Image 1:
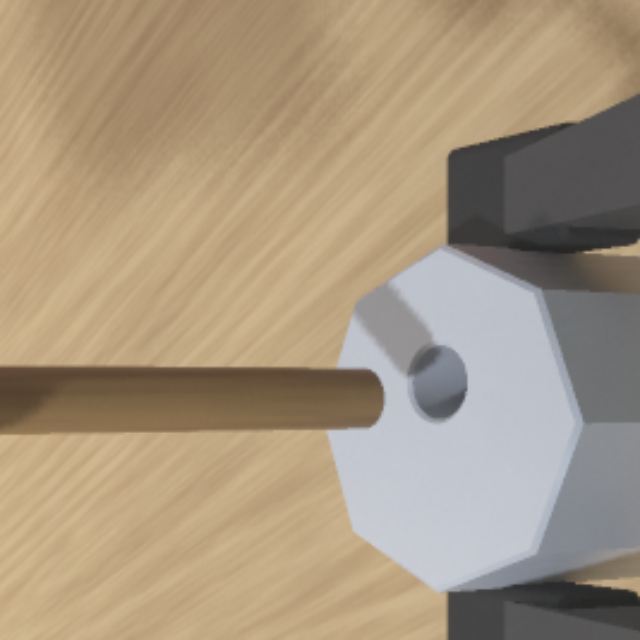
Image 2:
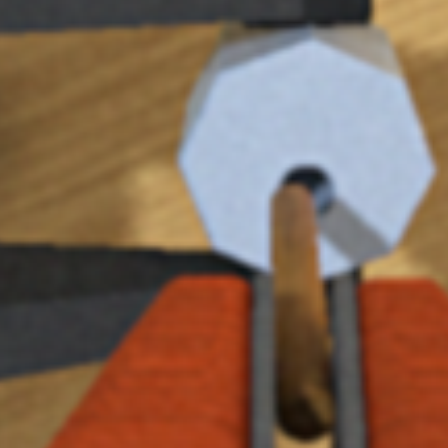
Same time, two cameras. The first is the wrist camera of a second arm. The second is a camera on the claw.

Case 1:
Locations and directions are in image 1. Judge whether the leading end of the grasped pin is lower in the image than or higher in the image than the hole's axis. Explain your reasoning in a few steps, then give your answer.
Leading end at (369, 398), hole at (436, 382)
Gap along the axis ≈ 8.7 mm
Pushed straight in, it lands at (453, 398)
Its miss has a component of 16.3 px toward the bottom of the picture
Scale that way ≈ 12.82 px/mm
Offset = 16.3 / 12.82 = 1.3 mm
=> lower
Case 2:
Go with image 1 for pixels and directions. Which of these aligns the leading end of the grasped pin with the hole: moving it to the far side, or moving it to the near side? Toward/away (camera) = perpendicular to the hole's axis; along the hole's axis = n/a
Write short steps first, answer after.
Image 1: leading end at (369, 398), hole at (436, 382)
Image 2: leading end at (291, 204), hole at (306, 192)
Let g be the gap along the axis, d the offset away from image 1's camera, and s the offset downward in image 1
s ≈ 1.3 mm
In image 1 it looks 4.9 mm out along the axis: 0.7 g + 0.71 d = 4.9
In image 2 it looks -1.6 mm across the axis (right is positive): 0.99 d + 0.12 s = -1.6
Solving: g = 8.8 mm, d = -1.8 mm
=> far side
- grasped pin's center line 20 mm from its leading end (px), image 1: (151, 399)
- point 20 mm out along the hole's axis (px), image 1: (236, 380)
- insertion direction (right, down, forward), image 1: [0.88, 0.00, 0.48]
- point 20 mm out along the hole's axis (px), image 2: (311, 251)
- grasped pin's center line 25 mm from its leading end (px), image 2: (296, 284)
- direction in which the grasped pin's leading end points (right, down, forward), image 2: [-0.01, -0.34, 0.94]
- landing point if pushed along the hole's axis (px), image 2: (290, 180)
